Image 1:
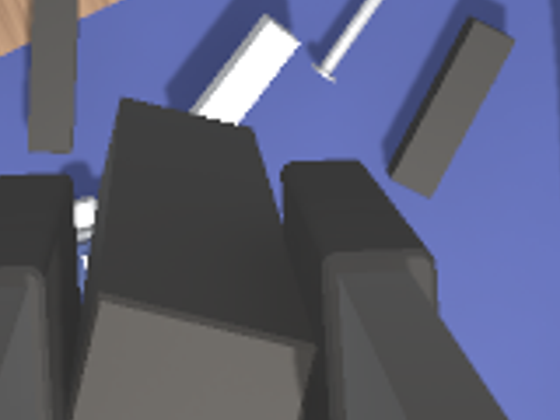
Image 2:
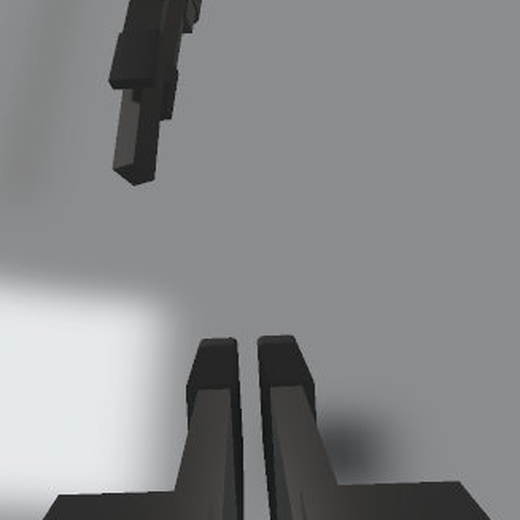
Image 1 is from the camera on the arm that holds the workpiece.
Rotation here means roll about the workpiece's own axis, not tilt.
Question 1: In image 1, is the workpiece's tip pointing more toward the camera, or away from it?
Away
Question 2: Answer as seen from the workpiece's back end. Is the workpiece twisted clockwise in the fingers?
Yes
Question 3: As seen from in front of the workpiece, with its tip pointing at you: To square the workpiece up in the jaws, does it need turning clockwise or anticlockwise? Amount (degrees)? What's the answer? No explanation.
Clockwise, 16.5 degrees
